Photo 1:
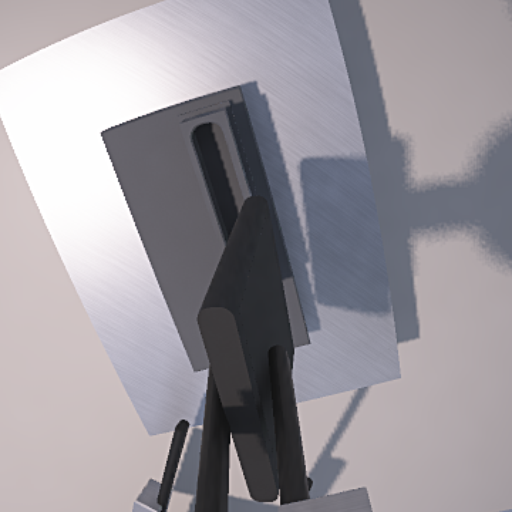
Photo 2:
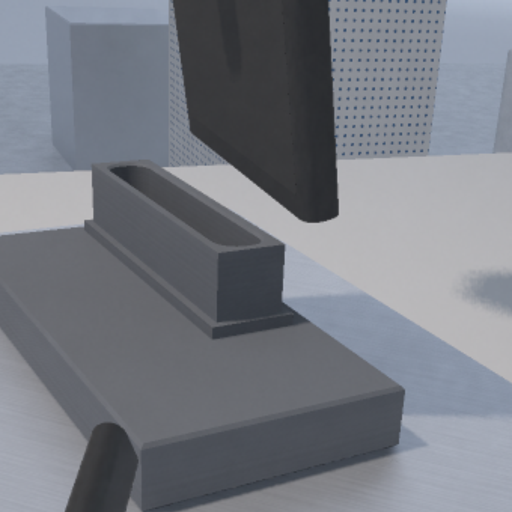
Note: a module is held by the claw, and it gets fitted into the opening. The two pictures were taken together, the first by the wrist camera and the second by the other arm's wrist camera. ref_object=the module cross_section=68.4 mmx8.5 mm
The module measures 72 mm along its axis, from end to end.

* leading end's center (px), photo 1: [271, 283]
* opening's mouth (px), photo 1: [232, 214]
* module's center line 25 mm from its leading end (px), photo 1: [263, 320]
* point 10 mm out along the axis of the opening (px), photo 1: [232, 222]
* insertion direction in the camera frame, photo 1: [-0.01, -0.57, 0.82]
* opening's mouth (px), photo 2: [178, 199]
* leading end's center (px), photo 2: [257, 167]
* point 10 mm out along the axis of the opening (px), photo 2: [178, 159]
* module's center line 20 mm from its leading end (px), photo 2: [248, 78]
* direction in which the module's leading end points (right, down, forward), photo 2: [0.06, 0.82, 0.57]
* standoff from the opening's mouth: 13.8 mm
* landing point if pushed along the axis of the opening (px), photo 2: [254, 227]
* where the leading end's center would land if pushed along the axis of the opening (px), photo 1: [269, 268]

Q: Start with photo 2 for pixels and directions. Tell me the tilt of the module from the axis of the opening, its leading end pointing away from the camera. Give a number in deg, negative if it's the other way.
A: 6.4

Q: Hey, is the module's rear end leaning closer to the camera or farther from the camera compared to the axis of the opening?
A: closer

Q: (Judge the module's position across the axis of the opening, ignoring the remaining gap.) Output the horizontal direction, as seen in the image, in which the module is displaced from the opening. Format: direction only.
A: right

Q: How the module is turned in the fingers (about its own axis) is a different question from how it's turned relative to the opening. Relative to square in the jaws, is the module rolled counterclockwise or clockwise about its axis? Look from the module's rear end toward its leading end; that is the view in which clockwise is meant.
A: clockwise

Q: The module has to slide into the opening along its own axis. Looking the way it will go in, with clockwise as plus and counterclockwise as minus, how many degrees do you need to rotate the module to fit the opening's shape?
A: -4.8°

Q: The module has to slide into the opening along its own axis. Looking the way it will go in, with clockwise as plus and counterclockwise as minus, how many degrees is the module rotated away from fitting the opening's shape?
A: +4.8°

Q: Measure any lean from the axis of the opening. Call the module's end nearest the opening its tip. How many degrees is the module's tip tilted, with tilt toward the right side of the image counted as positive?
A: 7.8°

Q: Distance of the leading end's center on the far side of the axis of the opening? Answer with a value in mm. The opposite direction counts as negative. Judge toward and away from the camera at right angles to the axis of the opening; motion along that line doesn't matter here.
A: -19.3

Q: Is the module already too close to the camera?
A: Yes

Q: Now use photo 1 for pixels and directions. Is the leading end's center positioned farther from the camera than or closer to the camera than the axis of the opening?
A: farther

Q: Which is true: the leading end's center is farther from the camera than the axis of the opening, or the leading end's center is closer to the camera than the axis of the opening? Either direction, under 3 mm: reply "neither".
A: farther
